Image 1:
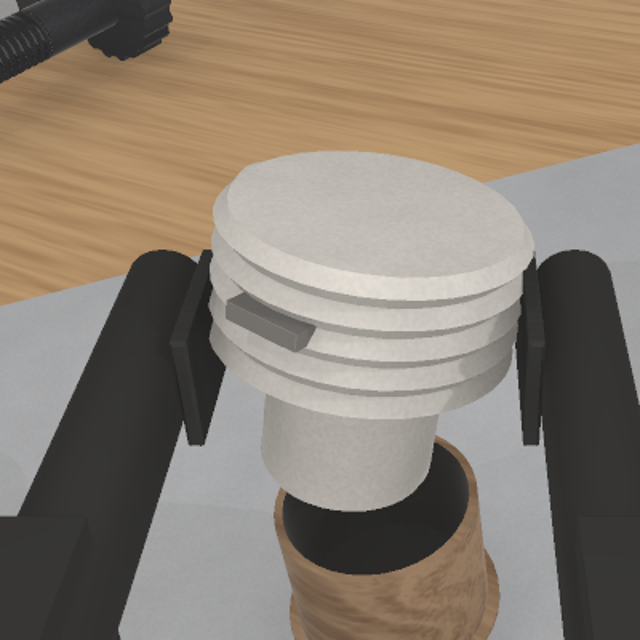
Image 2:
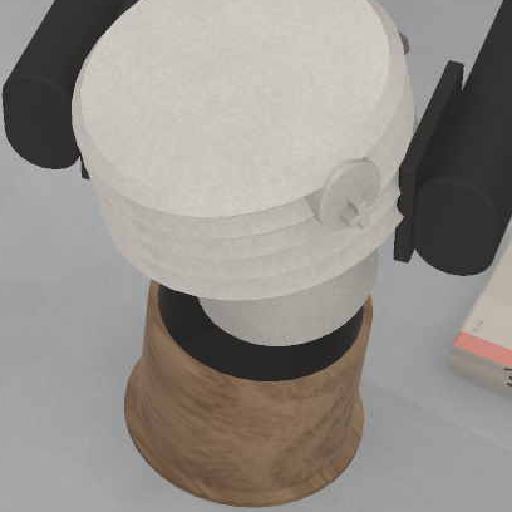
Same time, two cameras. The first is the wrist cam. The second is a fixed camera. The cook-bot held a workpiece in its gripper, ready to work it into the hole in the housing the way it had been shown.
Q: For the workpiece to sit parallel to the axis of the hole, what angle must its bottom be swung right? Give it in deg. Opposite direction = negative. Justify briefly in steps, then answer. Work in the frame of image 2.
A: Bottom at [288, 275]
30 mm back along its center line: [253, 149]
If it were straight, that would be at [310, 138]
The difference has a component of 54.9 px left
At about 6.95 px/mm, that's 54.9 / 6.95 = 7.9 mm
Its rear end leans asin(7.9 / 30) = 15° that way, so its bottom points right
=> -15

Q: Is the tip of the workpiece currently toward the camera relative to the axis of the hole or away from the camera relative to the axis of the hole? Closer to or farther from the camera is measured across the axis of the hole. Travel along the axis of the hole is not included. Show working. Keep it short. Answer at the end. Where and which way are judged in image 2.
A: Image 2: bottom at [288, 275], hole at [260, 302]
Image 1: bottom at [346, 457], hole at [375, 498]
Let g be the gap along the axis, d the offset away from image 2's camera, and s the offset to the right in image 2
s ≈ 3.5 mm
In image 2 it looks 4.6 mm out along the axis: 0.66 g + 0.75 d = 4.6
In image 1 it looks 7.5 mm out along the axis: 0.68 g - 0.73 d - 0.02 s = 7.5
Solving: g = 9.1 mm, d = -1.9 mm
=> Toward

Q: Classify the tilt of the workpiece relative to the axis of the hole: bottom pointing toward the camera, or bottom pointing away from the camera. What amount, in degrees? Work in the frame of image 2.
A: 5° away
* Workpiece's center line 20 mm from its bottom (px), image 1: [359, 356]
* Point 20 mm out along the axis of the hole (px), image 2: [274, 214]
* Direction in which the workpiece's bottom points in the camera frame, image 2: [0.26, 0.60, 0.76]
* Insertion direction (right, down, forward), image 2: [-0.02, 0.65, 0.76]
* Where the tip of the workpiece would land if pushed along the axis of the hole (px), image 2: [281, 314]
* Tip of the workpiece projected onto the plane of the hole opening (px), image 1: [353, 495]

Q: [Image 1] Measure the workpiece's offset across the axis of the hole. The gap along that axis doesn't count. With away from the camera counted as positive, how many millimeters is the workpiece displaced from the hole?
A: 1.8 mm

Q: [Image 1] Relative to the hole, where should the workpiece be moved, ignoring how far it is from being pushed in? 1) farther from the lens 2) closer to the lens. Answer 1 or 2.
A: 2
